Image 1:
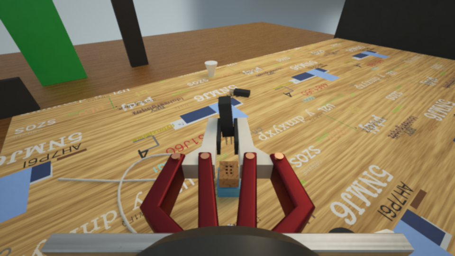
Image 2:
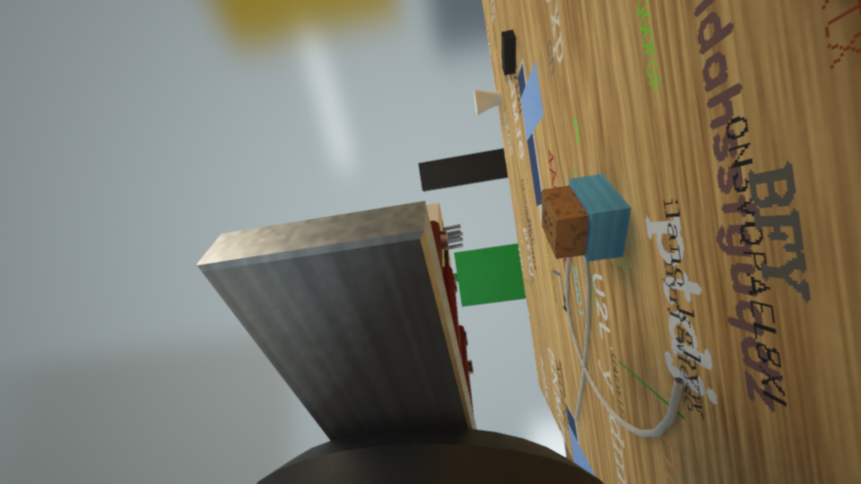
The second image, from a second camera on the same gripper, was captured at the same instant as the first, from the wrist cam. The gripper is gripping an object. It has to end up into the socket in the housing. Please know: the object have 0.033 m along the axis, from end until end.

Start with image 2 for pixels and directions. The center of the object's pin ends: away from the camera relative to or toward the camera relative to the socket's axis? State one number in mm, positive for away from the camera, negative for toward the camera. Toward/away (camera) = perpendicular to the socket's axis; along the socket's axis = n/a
0.5
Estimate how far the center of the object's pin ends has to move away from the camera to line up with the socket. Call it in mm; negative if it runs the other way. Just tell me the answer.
-0.5
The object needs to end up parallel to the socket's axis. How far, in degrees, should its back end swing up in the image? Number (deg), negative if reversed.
2
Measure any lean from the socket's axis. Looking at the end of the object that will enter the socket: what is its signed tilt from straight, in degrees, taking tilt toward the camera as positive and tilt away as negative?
6°
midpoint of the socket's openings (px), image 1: (228, 169)
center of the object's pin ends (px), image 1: (229, 141)
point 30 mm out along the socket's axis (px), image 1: (229, 142)
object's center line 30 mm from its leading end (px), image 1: (225, 104)
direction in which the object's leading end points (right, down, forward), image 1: [0.09, 0.83, 0.55]
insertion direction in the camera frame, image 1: [0.00, 0.80, 0.60]
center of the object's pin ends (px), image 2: (461, 235)
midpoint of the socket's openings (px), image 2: (548, 223)
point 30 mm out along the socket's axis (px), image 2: (463, 236)
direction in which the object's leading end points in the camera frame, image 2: [0.96, -0.18, -0.22]
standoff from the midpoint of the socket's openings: 30.5 mm
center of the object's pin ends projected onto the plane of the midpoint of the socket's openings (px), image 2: (547, 222)
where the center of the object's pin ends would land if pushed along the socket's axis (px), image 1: (228, 169)
